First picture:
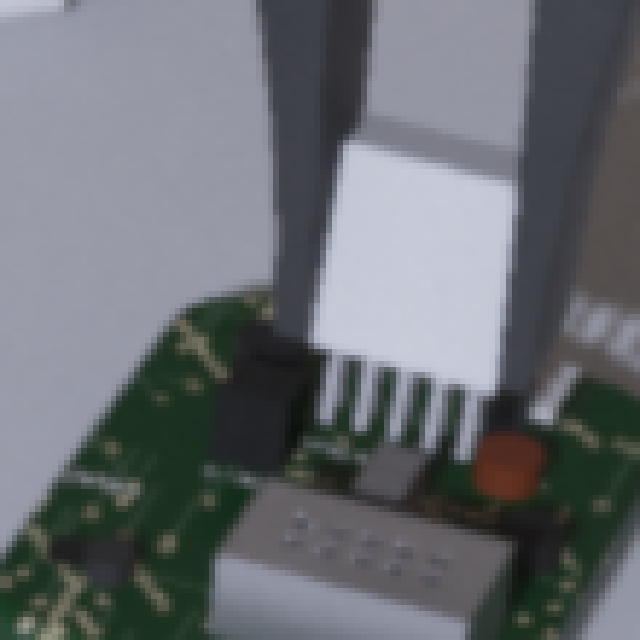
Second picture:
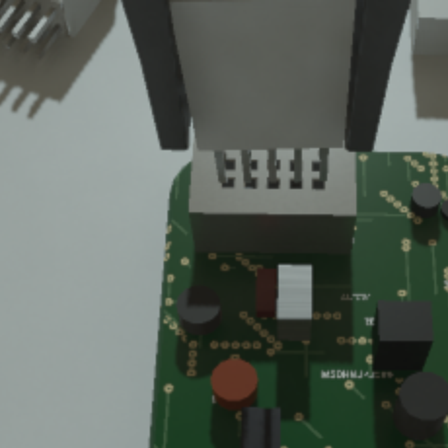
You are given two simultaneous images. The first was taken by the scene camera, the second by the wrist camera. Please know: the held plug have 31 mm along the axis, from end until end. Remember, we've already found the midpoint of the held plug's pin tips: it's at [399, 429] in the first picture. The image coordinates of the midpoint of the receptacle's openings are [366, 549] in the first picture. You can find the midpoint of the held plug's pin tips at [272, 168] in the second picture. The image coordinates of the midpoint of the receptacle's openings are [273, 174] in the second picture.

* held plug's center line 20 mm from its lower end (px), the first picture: [431, 249]
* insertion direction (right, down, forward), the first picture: [-0.03, 0.84, 0.54]
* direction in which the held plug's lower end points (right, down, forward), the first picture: [-0.09, 0.87, 0.48]
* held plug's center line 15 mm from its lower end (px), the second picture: [268, 86]
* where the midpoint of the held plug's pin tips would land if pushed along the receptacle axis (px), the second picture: [273, 213]
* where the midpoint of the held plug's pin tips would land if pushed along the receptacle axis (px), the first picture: [389, 510]
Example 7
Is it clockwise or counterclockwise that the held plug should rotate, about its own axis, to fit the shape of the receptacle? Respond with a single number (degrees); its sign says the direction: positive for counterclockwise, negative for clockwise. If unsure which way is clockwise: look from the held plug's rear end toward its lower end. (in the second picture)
-1.5
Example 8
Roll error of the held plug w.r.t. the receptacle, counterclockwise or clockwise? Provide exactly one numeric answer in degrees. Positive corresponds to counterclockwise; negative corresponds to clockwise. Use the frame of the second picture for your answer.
+1.5
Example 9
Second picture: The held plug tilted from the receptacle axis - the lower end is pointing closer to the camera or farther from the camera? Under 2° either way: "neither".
farther
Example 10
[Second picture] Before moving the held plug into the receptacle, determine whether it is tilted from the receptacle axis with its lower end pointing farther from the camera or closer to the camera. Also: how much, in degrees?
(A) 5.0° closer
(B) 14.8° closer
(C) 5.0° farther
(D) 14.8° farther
C
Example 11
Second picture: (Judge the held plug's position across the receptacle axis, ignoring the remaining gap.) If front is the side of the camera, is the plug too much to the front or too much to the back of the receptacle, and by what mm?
Too much to the front, 8 mm.
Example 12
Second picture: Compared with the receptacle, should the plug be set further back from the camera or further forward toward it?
Further back
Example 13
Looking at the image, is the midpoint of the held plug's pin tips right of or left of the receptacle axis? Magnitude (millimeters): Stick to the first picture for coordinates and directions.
2 mm right
